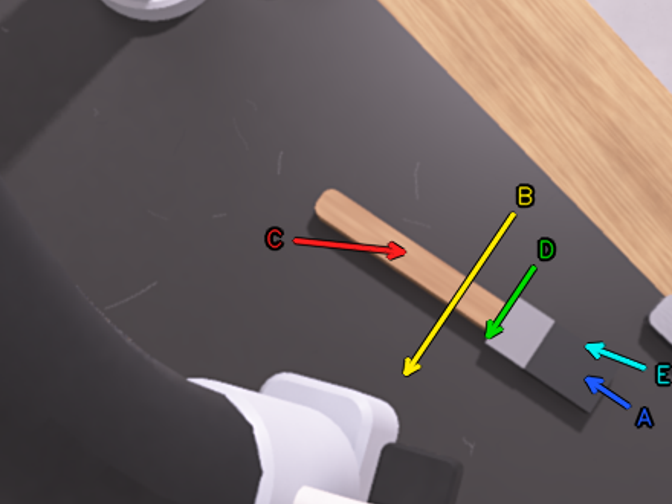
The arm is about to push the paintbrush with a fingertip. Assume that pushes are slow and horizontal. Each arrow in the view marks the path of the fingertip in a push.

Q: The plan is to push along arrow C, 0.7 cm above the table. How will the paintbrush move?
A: It slides, and turns clockwise by about 10° (seen from above).
